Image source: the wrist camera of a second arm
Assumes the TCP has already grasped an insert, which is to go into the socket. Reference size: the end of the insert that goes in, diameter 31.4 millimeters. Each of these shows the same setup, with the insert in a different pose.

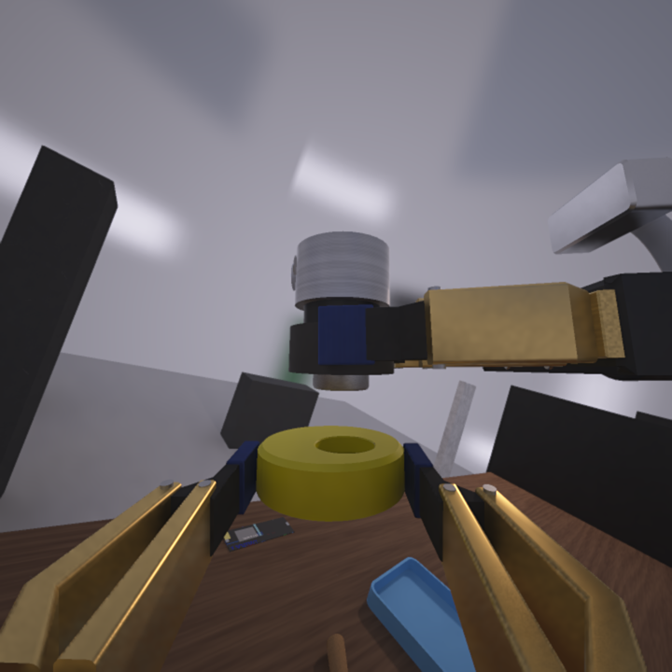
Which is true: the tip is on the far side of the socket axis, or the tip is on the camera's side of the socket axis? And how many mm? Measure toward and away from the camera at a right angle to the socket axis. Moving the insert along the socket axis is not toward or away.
0 mm

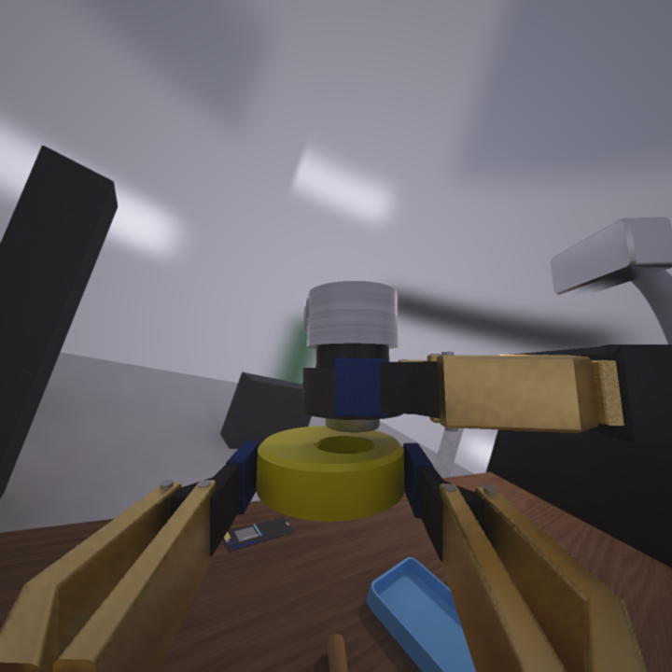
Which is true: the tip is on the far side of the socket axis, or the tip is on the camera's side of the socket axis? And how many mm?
8 mm to the far side

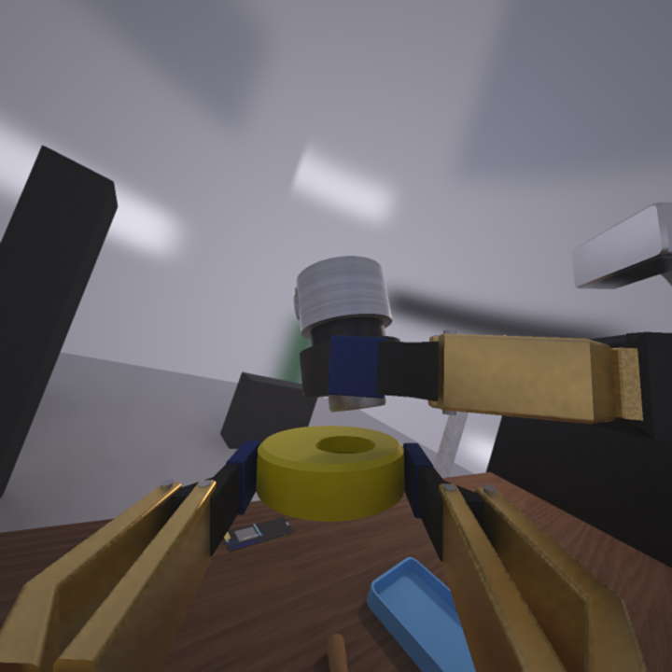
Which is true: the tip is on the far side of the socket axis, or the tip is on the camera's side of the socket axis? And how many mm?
0 mm

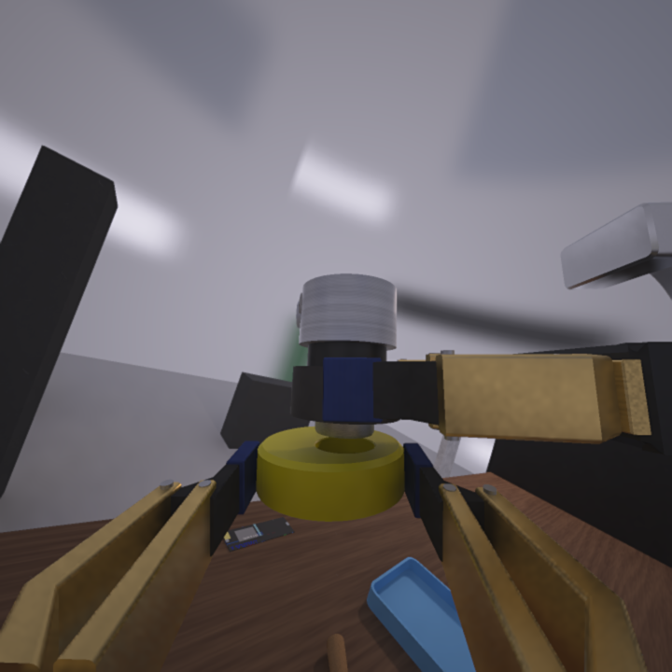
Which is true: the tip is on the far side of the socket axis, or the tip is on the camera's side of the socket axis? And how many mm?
4 mm to the camera's side

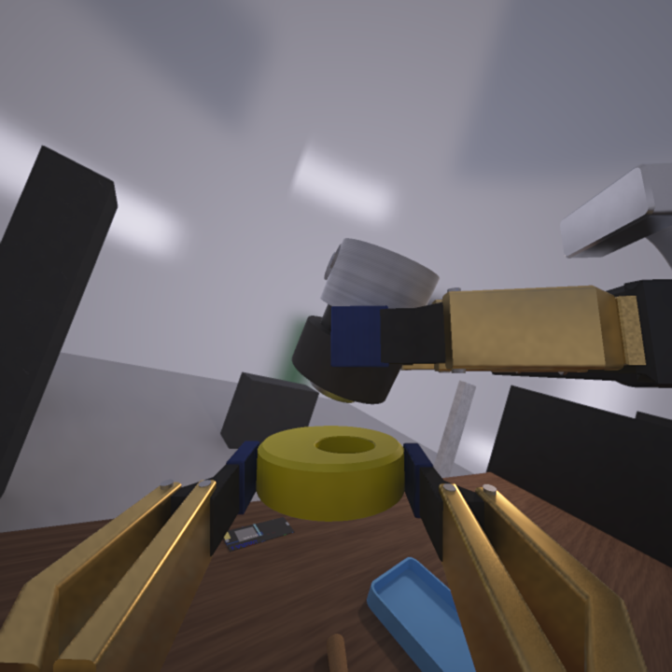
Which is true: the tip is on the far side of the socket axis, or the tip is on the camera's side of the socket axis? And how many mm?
6 mm to the far side

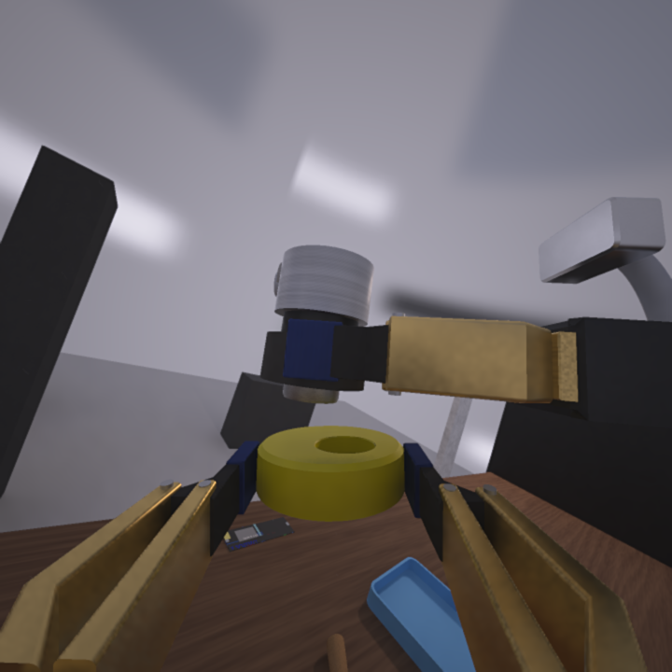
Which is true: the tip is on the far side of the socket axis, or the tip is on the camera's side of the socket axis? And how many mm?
3 mm to the far side

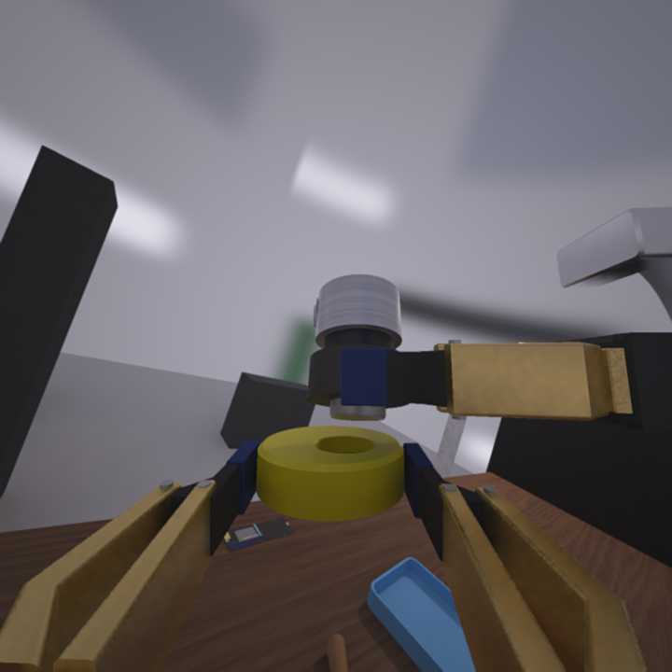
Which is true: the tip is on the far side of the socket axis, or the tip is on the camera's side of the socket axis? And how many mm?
3 mm to the far side
